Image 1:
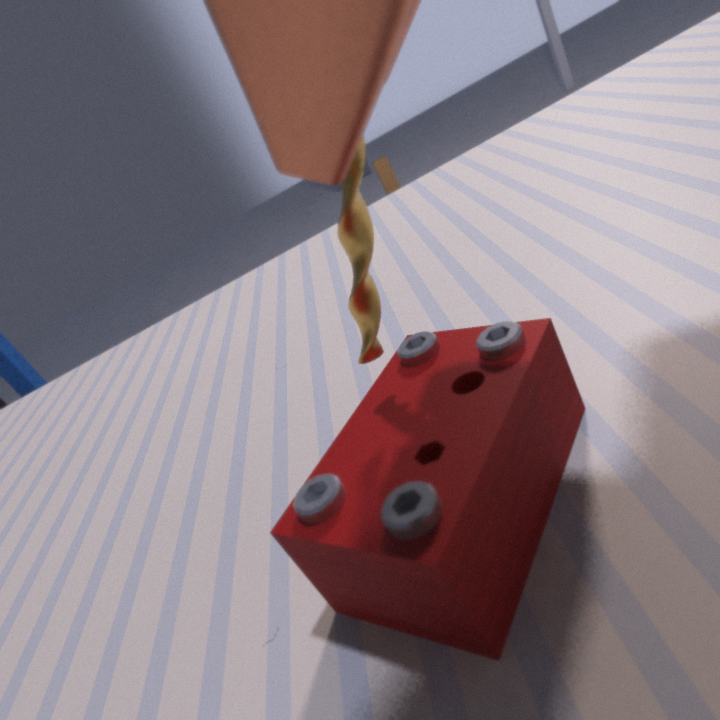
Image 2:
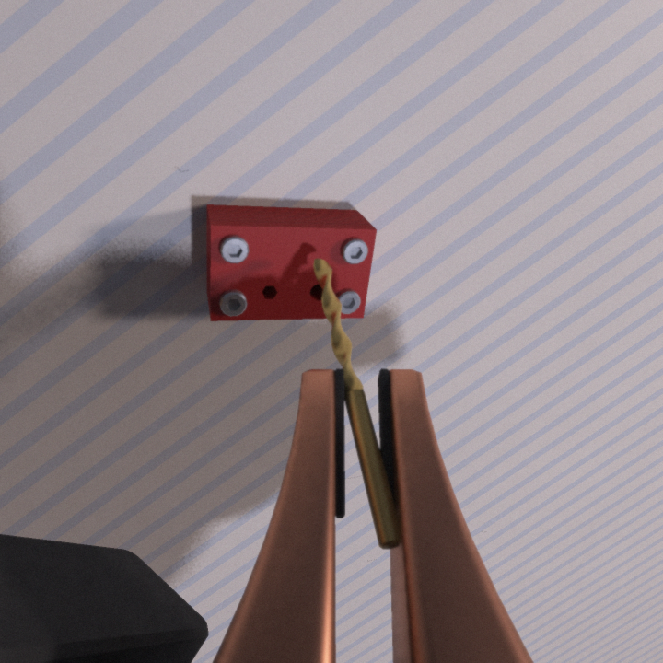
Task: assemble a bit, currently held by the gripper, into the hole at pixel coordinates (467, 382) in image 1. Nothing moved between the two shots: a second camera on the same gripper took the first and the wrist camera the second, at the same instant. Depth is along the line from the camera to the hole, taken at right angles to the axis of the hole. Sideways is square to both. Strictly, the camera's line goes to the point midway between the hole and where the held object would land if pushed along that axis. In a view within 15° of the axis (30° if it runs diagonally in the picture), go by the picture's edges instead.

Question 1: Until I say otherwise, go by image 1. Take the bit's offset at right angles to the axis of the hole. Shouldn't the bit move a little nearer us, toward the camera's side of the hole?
Yes
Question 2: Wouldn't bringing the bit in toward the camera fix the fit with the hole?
Yes
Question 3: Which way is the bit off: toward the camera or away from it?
Away from the camera, 5.7 mm.
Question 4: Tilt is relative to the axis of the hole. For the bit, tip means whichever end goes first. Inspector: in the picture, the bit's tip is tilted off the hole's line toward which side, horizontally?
Left
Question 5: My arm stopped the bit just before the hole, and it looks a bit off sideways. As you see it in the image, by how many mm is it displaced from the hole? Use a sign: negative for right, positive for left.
+10.1 mm
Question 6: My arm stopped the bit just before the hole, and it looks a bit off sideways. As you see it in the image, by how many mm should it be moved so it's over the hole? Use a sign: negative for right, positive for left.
-10.1 mm
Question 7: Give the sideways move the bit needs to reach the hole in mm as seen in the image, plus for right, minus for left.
+10.1 mm
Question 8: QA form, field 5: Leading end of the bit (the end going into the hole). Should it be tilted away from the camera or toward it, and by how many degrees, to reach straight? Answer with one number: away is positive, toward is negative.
-16°
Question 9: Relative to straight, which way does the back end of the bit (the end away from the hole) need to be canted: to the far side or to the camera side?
Far side
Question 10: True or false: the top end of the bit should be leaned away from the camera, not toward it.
True
